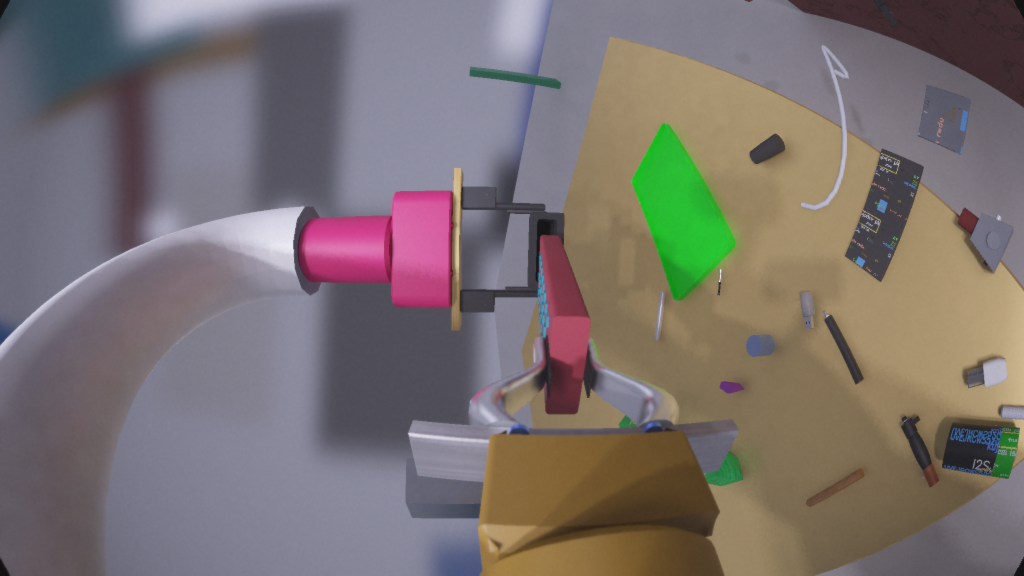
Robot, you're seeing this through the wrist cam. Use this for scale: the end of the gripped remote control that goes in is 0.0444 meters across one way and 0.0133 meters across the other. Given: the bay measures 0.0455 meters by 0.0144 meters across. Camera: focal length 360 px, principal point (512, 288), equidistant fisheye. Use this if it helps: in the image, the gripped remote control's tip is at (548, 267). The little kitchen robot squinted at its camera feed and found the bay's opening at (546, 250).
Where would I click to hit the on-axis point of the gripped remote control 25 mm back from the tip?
(551, 280)
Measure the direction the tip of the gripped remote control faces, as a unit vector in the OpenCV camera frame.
[0.04, -0.37, 0.93]
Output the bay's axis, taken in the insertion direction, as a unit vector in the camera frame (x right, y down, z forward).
[0.02, -0.11, 0.99]
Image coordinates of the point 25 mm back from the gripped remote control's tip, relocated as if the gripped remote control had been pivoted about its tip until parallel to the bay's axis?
(552, 269)
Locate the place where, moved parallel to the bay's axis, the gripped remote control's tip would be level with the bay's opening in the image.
(547, 266)
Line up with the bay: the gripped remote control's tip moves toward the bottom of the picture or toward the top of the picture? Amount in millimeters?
up, 11.1 mm
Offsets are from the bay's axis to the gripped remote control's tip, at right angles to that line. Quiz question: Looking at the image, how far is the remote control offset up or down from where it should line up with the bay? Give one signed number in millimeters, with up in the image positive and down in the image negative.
-11.1 mm
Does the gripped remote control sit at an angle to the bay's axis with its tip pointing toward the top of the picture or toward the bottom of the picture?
up
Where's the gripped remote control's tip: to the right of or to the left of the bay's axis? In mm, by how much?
right, 0.5 mm
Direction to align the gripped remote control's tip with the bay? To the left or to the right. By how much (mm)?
left, 0.5 mm
